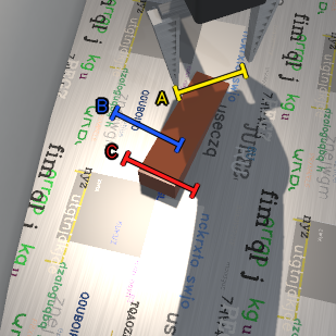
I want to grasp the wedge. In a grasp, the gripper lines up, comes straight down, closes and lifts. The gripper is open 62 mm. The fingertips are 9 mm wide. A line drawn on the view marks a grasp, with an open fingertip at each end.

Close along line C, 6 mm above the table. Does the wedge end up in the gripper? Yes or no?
Yes
